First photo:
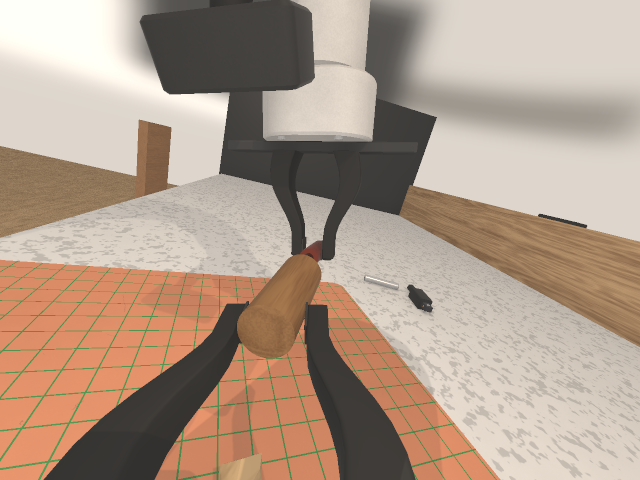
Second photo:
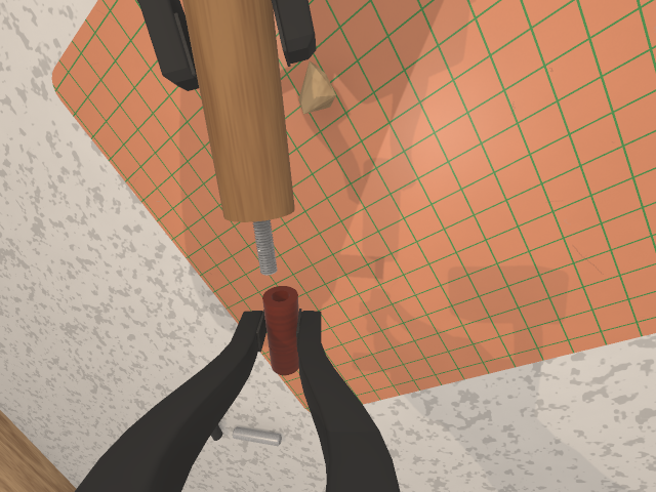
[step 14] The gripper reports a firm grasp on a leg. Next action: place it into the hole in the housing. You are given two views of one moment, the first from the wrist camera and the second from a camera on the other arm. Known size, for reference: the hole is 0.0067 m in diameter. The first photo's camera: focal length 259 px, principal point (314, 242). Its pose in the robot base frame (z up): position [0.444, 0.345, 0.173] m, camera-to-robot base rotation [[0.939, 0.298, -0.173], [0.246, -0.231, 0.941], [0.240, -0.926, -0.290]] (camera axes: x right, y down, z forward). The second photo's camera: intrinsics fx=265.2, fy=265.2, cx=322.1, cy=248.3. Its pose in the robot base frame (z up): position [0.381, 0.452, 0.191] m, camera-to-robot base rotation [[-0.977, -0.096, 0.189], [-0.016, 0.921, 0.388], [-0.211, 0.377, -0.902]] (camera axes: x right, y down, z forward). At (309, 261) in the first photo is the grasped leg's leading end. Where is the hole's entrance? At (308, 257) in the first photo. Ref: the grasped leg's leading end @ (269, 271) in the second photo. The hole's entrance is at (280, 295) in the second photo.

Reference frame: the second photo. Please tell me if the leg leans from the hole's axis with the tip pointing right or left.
right

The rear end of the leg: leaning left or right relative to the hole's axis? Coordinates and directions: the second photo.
left

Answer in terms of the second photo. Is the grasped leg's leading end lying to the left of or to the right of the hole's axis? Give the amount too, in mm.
left, 3.2 mm

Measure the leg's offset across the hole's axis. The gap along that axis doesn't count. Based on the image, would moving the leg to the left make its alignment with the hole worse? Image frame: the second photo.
Yes

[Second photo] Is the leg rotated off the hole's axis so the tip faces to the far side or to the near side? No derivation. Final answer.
near side
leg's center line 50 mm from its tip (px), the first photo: (287, 296)
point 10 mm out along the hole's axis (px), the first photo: (304, 261)
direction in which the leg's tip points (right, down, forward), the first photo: [0.18, -0.25, 0.95]
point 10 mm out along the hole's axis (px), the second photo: (278, 273)
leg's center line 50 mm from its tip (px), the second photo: (245, 113)
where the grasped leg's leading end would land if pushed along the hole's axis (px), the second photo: (271, 297)
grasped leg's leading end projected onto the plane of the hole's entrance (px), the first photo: (313, 257)

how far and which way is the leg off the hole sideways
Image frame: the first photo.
3.2 mm right

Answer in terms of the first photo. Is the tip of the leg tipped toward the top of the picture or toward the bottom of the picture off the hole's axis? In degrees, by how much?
up, 5 degrees

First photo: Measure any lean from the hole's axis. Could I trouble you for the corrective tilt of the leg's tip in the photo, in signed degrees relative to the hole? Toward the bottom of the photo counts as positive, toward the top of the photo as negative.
+5°
